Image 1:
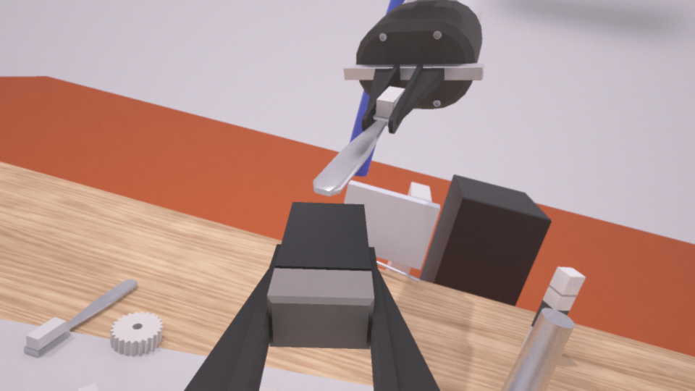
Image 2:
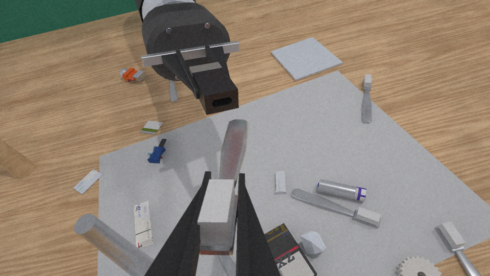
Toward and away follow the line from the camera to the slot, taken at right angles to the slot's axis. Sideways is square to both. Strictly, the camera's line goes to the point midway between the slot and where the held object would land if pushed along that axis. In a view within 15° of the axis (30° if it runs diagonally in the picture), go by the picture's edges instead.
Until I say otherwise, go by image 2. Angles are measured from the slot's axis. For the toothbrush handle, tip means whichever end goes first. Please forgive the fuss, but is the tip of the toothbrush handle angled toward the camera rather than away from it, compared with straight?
No
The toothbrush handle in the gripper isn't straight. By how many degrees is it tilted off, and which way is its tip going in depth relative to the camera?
20°, tip away from the camera
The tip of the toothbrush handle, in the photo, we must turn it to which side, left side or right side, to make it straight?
left
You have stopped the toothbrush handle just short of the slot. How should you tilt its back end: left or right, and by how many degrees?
Right, 17°
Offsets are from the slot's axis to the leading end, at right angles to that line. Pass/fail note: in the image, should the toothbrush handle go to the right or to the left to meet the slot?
To the left
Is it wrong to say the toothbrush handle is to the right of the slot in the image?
No
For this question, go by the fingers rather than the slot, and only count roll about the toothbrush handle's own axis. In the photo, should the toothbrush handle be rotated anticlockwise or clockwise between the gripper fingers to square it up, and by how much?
It should be rotated 7° clockwise between the fingers.
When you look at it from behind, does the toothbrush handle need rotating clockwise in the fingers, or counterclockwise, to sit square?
clockwise
